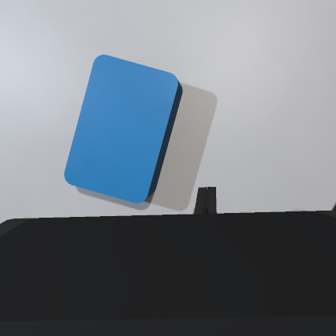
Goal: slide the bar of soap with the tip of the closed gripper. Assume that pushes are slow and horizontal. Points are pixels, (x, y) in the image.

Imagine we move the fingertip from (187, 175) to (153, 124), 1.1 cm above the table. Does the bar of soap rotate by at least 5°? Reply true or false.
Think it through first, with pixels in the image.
In the image, it goes mostly up.
The center of mass is at (126, 130).
The push's line passes right of the center of mass.
Pushing up, right of the center of mass, turns it counterclockwise.
Answer: true
